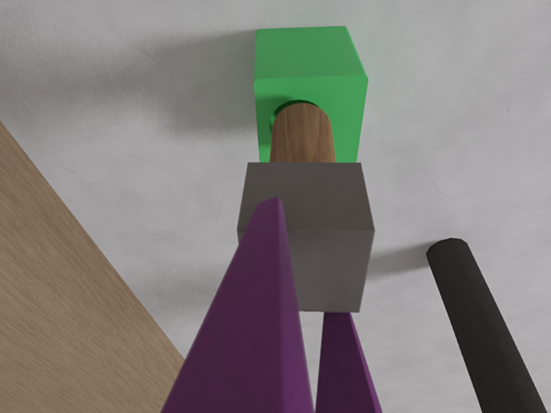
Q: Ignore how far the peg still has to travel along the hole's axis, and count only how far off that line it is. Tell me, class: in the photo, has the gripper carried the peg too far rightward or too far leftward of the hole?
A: It has carried it too far rightward.
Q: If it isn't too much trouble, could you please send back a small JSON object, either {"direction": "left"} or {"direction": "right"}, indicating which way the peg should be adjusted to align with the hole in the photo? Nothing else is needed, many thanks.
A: {"direction": "left"}
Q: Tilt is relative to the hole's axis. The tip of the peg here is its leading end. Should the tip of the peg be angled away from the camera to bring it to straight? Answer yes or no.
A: no
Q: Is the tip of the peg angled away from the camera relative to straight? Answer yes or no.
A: yes
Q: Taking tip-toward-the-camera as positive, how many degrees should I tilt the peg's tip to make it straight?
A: 4 degrees
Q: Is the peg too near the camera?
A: Yes
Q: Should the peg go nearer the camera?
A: No
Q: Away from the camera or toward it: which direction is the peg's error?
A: Toward the camera.
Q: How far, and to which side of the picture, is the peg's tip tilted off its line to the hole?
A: 3° to the right
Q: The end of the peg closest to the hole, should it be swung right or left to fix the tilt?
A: It should be swung left.
